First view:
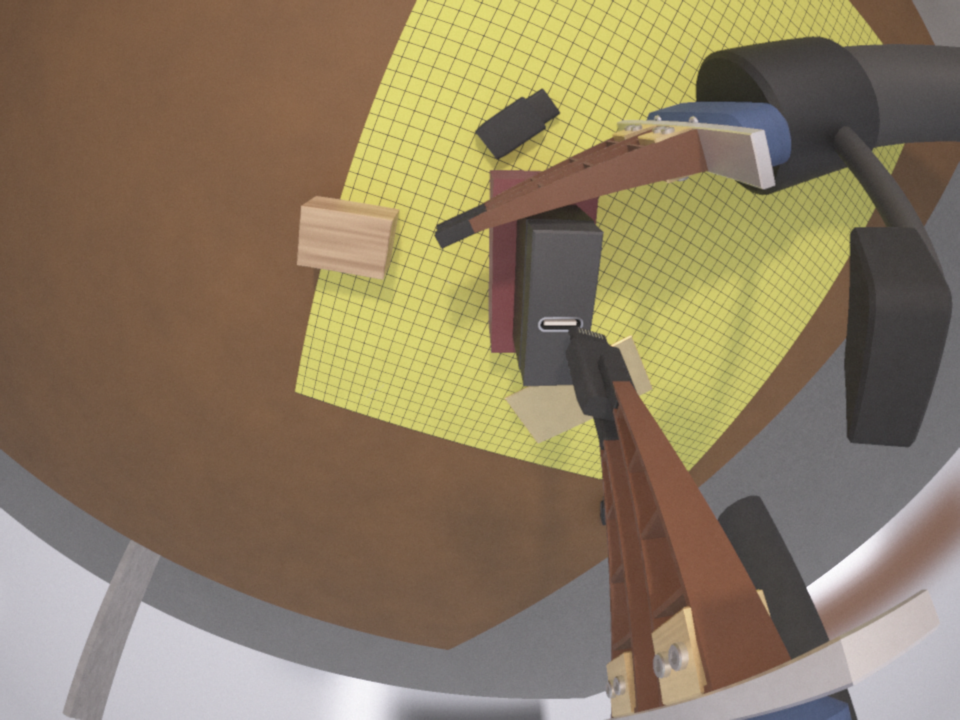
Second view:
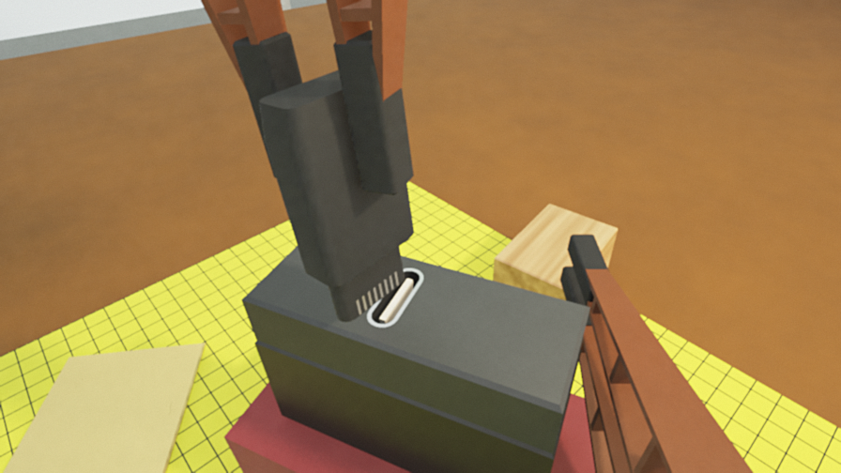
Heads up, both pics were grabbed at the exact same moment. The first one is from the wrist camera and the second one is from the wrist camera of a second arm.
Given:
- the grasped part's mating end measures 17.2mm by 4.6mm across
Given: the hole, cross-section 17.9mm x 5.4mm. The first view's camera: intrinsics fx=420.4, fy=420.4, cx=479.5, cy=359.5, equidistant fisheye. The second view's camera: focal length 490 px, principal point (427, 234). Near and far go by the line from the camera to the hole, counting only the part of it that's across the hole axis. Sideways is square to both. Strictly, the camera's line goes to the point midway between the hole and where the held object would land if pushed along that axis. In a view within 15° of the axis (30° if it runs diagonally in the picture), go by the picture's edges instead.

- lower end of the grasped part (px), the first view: (587, 334)
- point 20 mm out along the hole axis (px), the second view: (389, 225)
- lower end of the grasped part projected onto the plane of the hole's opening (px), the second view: (376, 325)
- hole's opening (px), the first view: (560, 324)
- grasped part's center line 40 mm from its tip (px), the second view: (329, 104)
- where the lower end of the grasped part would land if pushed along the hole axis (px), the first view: (582, 324)
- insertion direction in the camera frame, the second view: [0.03, 0.79, 0.62]
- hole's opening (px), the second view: (396, 295)
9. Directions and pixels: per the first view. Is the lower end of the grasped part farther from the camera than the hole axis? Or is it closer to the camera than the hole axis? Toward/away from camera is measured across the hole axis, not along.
farther
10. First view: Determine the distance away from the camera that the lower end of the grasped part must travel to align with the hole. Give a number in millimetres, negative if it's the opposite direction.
-4
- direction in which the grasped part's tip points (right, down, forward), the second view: [0.11, 0.82, 0.56]
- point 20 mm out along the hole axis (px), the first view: (571, 349)
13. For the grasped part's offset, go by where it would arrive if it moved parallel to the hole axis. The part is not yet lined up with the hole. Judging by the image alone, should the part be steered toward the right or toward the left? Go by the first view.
Toward the left
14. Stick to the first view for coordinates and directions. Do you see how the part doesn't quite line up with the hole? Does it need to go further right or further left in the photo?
It needs to go further left.
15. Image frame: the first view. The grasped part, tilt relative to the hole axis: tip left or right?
right
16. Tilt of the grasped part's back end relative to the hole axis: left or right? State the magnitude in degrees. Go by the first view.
left, 4.3°
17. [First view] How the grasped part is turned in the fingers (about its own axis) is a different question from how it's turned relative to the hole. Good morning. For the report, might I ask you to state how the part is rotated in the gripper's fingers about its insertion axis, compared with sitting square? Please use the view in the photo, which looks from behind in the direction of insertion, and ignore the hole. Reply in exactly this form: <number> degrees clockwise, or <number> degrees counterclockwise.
16.9 degrees clockwise
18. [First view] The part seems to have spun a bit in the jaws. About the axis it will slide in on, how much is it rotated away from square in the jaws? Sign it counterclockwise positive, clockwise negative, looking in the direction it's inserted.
-16.9°
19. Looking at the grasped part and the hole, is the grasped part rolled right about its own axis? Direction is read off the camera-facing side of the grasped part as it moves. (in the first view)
yes
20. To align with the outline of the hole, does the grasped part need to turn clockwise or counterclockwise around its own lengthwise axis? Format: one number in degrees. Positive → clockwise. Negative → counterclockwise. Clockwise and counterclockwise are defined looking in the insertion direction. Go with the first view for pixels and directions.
-16.9
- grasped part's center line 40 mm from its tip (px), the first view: (609, 403)
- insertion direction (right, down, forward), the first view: [-0.03, -0.55, 0.83]
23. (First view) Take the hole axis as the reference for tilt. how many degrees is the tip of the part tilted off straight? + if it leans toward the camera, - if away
+4.1°
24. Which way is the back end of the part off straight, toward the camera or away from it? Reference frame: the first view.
Away from the camera, by 4.1°.
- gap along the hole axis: 9 mm
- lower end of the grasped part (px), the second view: (372, 296)
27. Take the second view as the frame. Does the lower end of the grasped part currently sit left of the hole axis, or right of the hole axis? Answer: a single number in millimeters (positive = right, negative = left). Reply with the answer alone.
-5
